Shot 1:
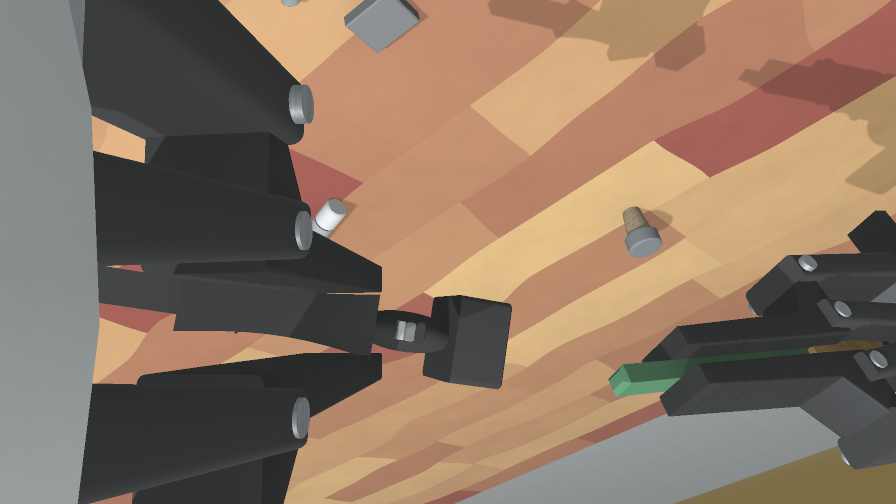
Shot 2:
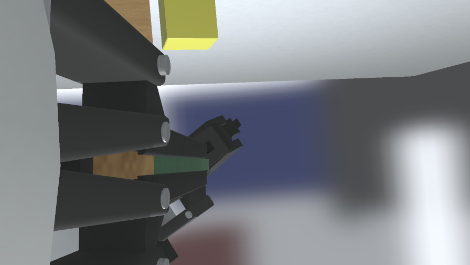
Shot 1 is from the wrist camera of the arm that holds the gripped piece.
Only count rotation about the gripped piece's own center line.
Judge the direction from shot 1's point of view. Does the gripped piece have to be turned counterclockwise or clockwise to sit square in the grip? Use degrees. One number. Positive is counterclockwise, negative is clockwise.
1

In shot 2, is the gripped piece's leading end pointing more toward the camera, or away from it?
toward

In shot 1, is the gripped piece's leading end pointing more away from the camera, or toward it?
away
